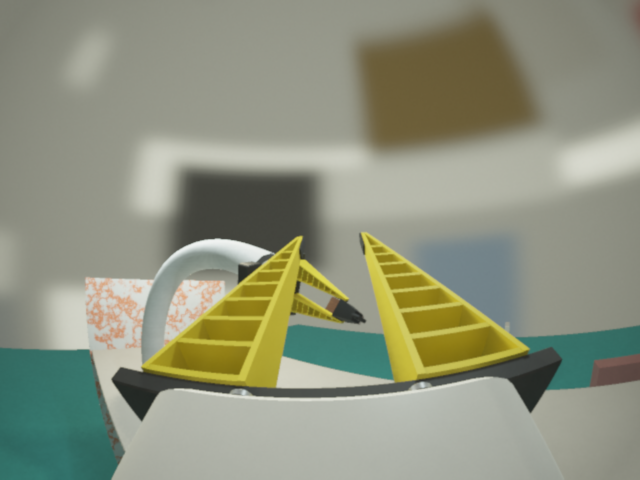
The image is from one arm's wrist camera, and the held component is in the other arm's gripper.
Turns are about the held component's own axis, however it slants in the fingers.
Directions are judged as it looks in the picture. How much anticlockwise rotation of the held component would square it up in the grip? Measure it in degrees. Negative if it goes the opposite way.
27
